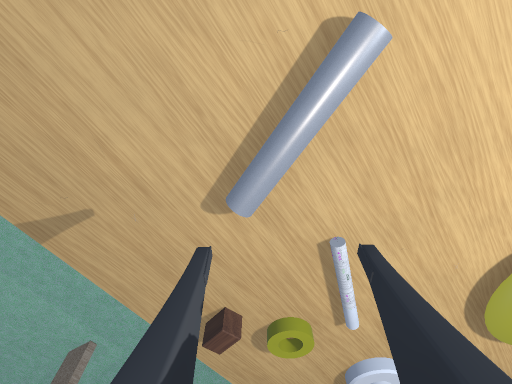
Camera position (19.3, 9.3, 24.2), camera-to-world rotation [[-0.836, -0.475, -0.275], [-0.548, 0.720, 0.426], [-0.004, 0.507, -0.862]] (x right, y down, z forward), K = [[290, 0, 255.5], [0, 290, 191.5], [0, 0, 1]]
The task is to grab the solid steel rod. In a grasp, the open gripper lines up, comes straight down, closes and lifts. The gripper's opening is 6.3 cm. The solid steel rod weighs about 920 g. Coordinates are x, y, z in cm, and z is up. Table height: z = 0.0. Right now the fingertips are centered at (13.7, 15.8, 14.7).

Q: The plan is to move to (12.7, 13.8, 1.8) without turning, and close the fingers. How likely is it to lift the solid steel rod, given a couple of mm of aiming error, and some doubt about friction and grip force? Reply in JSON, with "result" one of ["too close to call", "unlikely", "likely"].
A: {"result": "unlikely"}

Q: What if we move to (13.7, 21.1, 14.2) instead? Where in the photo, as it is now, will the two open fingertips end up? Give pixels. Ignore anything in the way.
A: (163, 309) and (283, 308)

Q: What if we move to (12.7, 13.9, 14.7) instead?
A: (255, 231) and (408, 228)

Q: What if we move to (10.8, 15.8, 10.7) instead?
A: (265, 225) and (375, 223)

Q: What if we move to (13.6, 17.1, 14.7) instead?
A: (199, 269) and (339, 267)

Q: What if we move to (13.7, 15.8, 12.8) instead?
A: (217, 224) and (346, 222)

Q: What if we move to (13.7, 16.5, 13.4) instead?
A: (208, 241) and (339, 239)

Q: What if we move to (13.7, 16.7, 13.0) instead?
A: (207, 239) and (335, 237)

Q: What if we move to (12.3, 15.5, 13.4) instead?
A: (242, 241) and (375, 239)
